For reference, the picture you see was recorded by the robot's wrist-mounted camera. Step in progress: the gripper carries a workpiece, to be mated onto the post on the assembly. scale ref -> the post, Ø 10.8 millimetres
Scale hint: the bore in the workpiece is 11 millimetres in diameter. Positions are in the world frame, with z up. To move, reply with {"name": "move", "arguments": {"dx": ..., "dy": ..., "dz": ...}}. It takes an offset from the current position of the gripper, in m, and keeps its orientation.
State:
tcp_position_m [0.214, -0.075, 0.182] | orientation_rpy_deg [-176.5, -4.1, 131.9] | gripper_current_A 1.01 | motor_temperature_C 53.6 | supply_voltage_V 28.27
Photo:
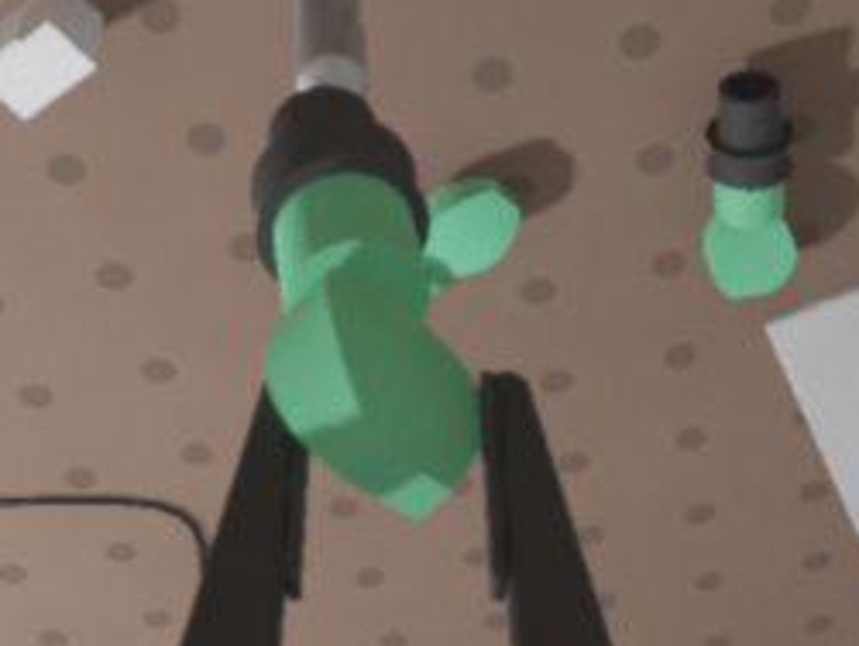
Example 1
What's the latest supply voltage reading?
28.27 V
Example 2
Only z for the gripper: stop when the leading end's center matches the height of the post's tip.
{"name": "move", "arguments": {"dx": 0.000, "dy": 0.000, "dz": -0.012}}
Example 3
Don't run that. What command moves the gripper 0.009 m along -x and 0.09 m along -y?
{"name": "move", "arguments": {"dx": -0.009, "dy": -0.090, "dz": 0.000}}
